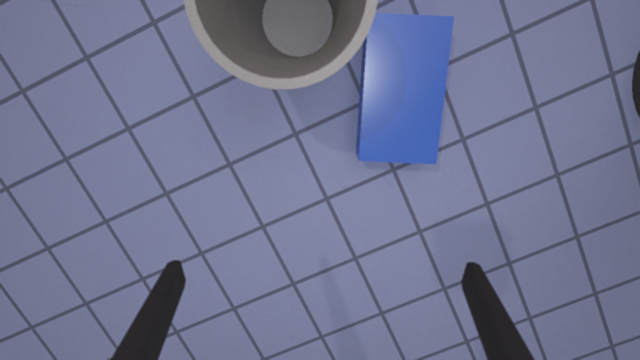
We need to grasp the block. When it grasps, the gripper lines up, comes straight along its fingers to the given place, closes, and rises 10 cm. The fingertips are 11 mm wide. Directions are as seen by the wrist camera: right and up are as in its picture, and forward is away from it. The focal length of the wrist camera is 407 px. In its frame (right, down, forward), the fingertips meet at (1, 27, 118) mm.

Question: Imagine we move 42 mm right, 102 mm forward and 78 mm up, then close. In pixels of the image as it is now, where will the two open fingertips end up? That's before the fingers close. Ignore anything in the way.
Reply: (324, 85) and (474, 85)

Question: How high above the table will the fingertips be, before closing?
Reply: 7 mm

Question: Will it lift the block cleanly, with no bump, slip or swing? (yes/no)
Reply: yes
